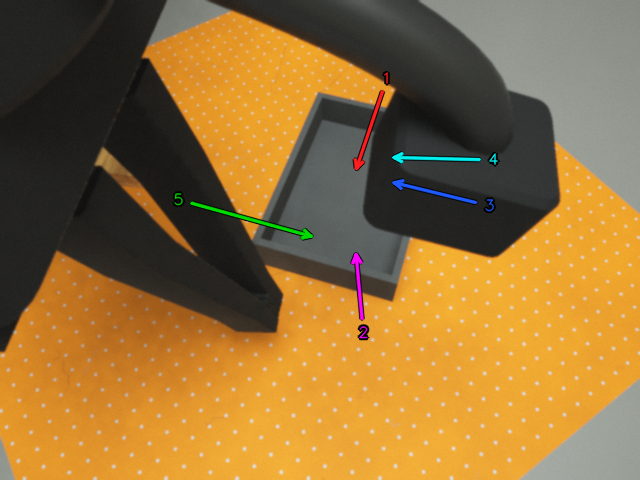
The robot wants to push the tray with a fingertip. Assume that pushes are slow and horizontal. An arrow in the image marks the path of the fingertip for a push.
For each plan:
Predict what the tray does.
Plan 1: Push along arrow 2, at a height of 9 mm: It slides along with almost no turn.
